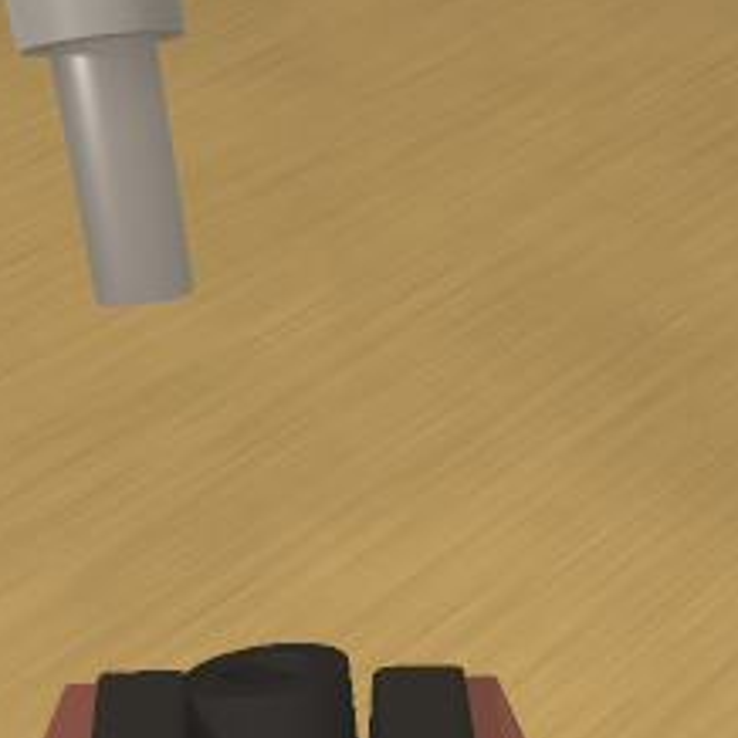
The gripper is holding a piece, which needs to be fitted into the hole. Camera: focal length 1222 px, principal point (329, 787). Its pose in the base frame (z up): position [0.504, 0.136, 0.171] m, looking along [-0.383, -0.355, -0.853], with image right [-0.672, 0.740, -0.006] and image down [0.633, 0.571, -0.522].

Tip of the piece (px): (145, 298)
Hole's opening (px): (265, 669)
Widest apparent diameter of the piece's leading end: 99 px
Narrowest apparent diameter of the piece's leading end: 11 px
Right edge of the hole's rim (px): (311, 662)
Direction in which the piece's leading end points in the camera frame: [0.11, 0.87, 0.47]
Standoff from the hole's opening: 21.6 mm
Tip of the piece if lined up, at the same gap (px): (210, 290)
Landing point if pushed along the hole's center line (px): (207, 673)
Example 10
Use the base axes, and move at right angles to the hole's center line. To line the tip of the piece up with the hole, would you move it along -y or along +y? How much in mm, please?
+y, 2.8 mm
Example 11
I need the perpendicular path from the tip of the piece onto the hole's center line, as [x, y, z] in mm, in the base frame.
[-2.3, 2.8, 0.6]
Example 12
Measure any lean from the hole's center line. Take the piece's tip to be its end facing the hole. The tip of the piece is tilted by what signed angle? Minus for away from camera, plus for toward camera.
-5°
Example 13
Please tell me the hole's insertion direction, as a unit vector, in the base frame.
[0.34, 0.46, -0.82]
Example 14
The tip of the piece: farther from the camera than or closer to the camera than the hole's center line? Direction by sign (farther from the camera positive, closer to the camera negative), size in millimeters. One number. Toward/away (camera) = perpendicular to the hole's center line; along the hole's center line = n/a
+0.9
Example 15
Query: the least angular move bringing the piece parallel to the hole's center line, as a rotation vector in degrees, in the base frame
[4, -3, 0]
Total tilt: 5°
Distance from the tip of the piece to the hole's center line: 3.7 mm
